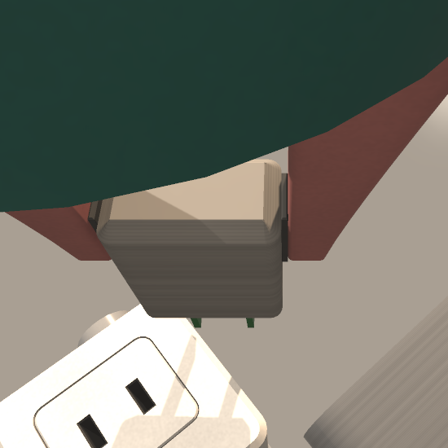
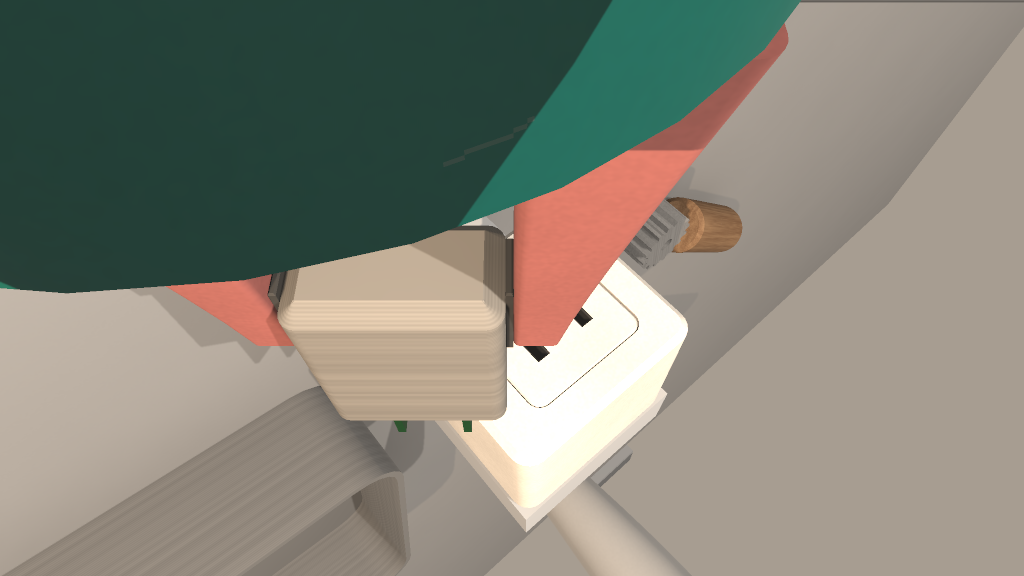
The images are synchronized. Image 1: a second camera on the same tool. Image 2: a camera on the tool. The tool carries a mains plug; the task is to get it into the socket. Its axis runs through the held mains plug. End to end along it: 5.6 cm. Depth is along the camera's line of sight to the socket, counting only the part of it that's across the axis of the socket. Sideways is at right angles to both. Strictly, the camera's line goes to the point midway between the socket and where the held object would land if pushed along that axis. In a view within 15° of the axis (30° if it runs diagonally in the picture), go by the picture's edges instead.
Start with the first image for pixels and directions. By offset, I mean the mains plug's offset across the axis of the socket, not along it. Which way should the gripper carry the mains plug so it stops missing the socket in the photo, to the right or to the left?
It should carry it to the left.

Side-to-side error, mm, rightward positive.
32.1 mm

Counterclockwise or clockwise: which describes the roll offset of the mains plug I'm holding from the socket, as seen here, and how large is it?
Clockwise, 40°.

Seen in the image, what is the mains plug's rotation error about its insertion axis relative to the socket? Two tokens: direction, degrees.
clockwise 40

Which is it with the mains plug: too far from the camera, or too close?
Too far from the camera, 4.7 mm.
